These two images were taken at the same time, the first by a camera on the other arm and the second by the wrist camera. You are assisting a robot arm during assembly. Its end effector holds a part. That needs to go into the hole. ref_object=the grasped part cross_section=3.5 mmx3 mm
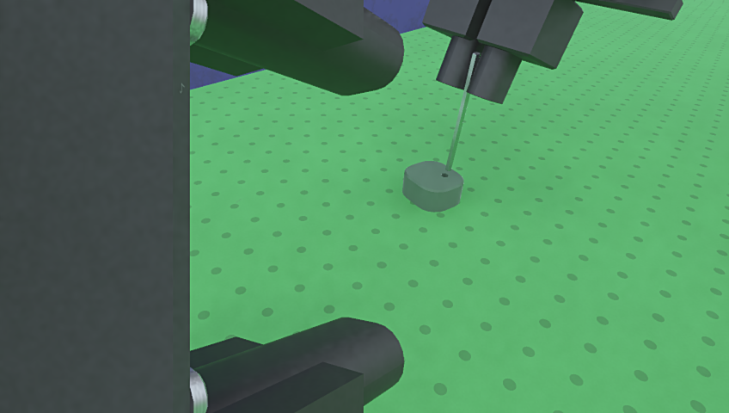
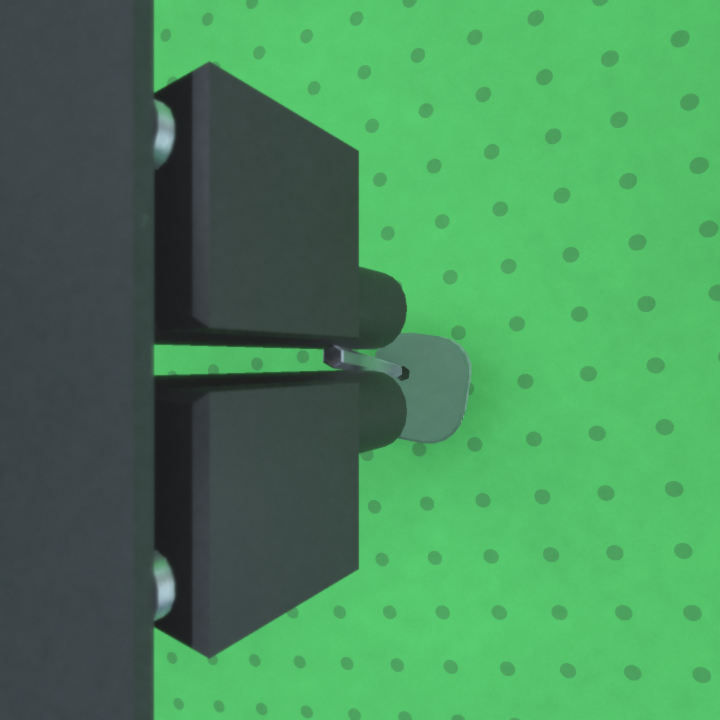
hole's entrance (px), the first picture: [444, 175]
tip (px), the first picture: [448, 169]
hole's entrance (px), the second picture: [402, 373]
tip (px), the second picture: [396, 371]
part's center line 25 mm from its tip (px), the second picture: [378, 366]
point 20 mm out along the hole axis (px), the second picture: [386, 378]
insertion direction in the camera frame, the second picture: [0.27, -0.03, 0.96]
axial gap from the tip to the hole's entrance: 3 mm
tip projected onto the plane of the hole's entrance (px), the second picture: [398, 370]
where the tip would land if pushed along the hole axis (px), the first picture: [447, 175]

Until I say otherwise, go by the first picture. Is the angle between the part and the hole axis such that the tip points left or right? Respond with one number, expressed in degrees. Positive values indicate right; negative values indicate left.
-3

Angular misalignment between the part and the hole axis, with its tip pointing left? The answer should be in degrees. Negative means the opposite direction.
3

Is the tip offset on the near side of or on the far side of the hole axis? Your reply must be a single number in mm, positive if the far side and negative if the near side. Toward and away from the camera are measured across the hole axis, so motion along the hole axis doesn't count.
0

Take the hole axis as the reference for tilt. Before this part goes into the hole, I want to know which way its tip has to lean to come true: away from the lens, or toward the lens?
Toward the lens

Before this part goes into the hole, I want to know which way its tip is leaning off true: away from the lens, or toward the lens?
Away from the lens

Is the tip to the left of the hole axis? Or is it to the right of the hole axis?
right
